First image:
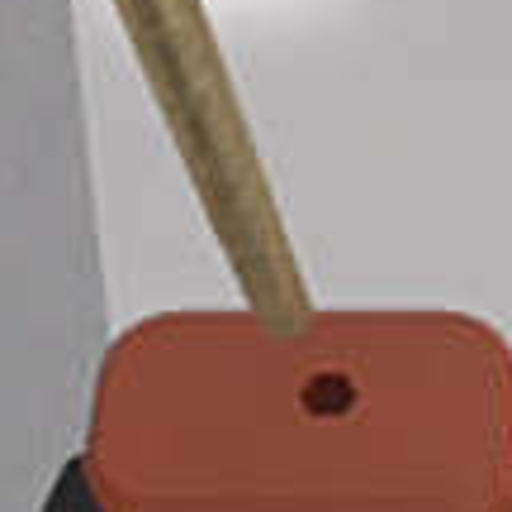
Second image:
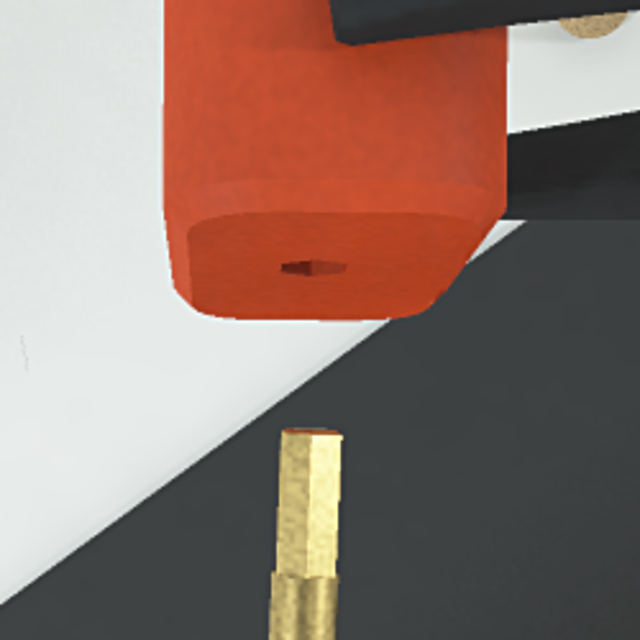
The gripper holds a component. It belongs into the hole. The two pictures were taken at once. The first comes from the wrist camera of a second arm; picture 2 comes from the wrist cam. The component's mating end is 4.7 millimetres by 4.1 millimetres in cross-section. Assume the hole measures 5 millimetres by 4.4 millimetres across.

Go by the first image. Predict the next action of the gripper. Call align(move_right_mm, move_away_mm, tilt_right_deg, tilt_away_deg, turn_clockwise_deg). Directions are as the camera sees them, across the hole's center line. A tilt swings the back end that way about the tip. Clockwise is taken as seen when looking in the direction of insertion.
align(2.4, -0.4, 8, -3, 2)
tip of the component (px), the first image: (285, 318)
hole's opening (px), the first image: (328, 394)
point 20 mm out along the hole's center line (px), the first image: (305, 235)
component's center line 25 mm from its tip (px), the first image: (180, 56)
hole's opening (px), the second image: (313, 268)
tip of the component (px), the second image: (311, 429)
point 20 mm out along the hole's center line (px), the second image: (312, 566)
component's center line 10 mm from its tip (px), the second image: (305, 573)
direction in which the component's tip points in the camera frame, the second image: [0.03, -0.99, -0.15]
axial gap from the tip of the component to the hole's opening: 11 mm
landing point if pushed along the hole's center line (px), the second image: (311, 276)
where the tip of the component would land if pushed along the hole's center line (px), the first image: (299, 395)
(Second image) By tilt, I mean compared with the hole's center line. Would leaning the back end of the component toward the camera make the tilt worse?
No
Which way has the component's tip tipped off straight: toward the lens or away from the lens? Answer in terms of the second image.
Toward the lens, by 8°.
